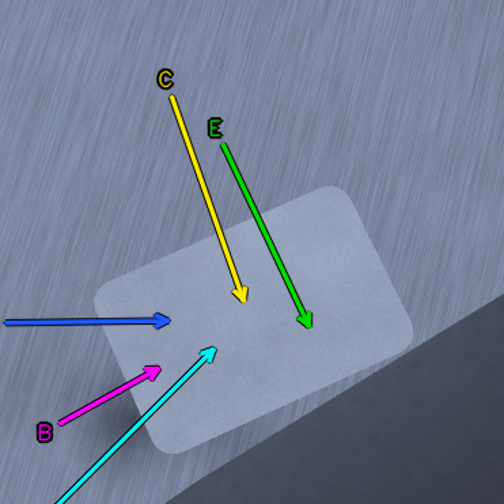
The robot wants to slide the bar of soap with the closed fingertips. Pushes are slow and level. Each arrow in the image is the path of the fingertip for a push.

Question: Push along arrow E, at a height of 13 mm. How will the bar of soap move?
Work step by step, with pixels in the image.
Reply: The push goes from (223, 145) to (308, 325).
In the image, it goes mostly down.
The center of mass is at (248, 319).
The push's line passes right of the center of mass.
Pushing down, right of the center of mass, turns it clockwise.
Answer: It slides, and turns clockwise by about 40° (seen from above).
